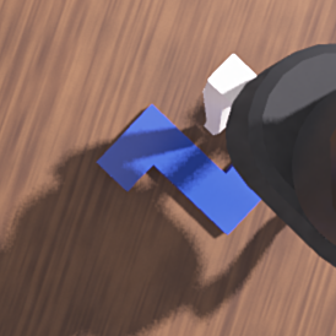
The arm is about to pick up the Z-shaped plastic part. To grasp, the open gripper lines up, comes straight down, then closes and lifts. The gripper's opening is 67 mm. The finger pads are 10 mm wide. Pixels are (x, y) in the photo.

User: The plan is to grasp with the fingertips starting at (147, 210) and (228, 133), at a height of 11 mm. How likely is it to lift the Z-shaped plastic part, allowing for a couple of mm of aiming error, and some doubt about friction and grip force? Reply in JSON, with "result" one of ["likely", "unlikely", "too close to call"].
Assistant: {"result": "too close to call"}
